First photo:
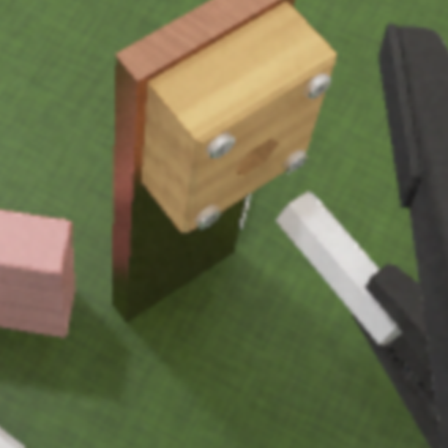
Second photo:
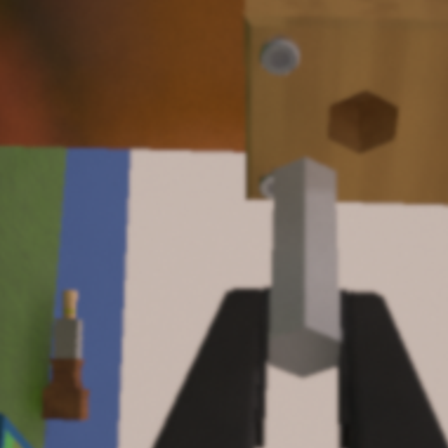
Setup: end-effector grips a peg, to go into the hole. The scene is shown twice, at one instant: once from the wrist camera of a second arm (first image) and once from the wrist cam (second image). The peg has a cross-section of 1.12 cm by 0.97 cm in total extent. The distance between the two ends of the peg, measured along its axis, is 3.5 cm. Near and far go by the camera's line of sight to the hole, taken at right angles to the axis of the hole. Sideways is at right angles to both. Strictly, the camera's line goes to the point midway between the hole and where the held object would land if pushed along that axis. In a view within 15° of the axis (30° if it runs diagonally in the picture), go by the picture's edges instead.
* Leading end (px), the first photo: (295, 207)
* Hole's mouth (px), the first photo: (256, 157)
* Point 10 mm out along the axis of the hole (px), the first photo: (284, 190)
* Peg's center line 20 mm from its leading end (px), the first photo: (352, 275)
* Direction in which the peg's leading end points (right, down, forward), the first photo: [-0.56, -0.71, 0.43]
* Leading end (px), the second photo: (304, 184)
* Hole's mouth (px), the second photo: (362, 123)
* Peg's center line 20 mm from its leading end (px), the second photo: (304, 274)
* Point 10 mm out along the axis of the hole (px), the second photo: (364, 162)
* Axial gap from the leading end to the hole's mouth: 11.8 mm
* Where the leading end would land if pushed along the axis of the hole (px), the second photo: (304, 137)
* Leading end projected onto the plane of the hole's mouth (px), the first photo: (263, 170)
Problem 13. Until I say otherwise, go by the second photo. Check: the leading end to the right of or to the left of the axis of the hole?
Left
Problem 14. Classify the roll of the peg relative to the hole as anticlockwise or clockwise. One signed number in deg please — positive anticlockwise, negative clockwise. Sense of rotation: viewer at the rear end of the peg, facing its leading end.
0
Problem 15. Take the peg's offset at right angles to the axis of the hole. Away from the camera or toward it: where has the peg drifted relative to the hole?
Away from it
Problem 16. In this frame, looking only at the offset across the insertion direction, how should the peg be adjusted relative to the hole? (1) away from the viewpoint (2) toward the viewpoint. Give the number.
2
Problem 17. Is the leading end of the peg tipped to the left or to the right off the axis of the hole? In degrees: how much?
Left, 1°
